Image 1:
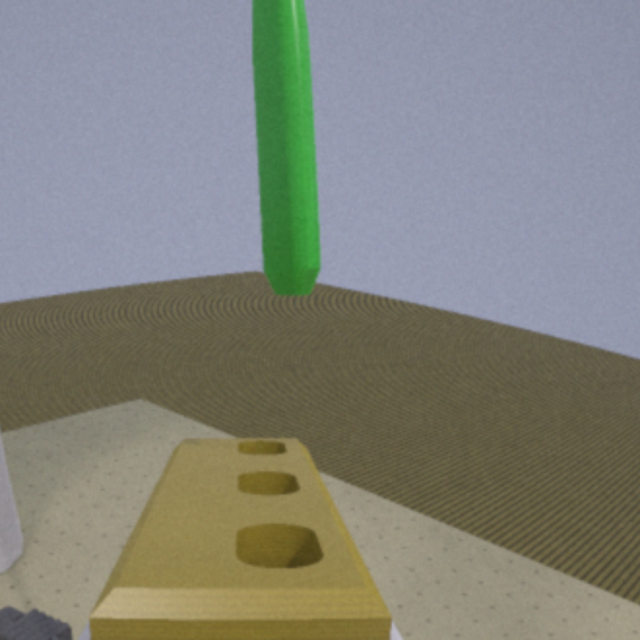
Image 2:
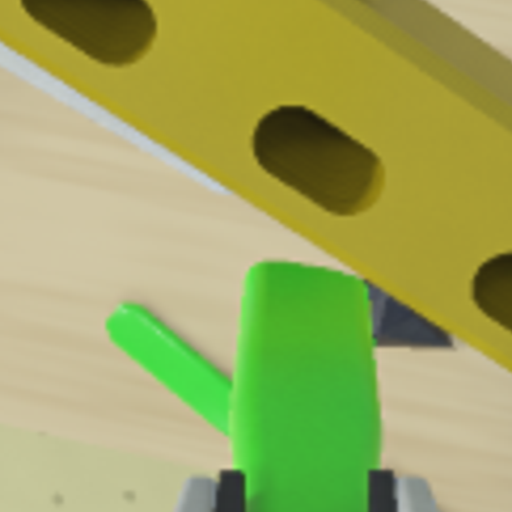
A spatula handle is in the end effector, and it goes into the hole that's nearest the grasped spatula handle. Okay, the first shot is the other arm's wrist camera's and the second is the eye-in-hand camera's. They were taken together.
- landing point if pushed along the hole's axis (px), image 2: [300, 183]
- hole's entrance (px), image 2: [319, 161]
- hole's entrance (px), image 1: [267, 482]
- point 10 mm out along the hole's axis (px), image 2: [321, 189]
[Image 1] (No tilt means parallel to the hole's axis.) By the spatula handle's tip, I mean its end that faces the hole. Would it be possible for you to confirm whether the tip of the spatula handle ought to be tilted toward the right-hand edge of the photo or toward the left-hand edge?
It ought to be tilted toward the left-hand edge.
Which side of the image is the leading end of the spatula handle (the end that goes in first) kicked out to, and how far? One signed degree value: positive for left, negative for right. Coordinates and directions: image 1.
-2.6°
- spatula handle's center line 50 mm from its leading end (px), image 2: [306, 483]
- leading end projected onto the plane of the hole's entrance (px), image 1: [290, 482]
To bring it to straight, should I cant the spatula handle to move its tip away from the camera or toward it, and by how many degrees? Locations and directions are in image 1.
Tip toward the camera, 4.0°
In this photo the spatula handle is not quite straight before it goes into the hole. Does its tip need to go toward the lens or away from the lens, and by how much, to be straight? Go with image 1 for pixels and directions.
Toward the lens, 4.0°
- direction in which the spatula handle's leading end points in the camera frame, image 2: [-0.02, -0.32, 0.95]
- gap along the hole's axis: 29.2 mm
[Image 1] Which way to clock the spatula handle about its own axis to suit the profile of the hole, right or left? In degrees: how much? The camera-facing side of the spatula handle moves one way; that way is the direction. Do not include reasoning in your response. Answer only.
left, 25.5°
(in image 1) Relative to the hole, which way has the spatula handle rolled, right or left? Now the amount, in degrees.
right, 25.5°
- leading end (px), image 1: [292, 294]
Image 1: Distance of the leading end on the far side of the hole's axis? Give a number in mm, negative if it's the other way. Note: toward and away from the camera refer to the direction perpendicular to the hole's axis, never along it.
-0.1
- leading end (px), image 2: [306, 277]
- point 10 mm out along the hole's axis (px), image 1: [268, 419]
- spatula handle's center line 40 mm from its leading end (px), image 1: [279, 41]
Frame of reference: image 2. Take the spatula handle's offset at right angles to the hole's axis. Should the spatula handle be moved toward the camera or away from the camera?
toward the camera
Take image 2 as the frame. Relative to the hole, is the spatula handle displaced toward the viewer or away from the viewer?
Away from the viewer
